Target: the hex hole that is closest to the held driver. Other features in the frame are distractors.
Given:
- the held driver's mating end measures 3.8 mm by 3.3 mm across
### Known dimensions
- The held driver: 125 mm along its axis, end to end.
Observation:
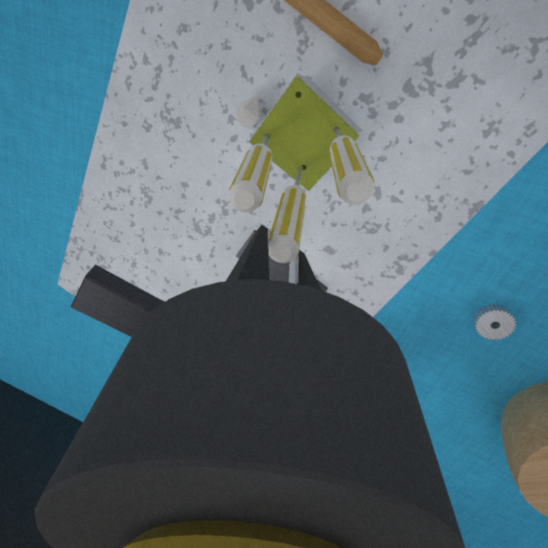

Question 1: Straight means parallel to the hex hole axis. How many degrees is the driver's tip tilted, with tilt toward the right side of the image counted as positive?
3.9°
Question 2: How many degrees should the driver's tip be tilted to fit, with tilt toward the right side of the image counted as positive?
-3.9°
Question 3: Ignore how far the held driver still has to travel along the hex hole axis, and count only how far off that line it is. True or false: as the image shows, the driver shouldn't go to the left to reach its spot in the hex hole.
True
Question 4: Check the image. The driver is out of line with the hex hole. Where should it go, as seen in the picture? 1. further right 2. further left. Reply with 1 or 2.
1
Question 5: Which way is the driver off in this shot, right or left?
It's off to the left.
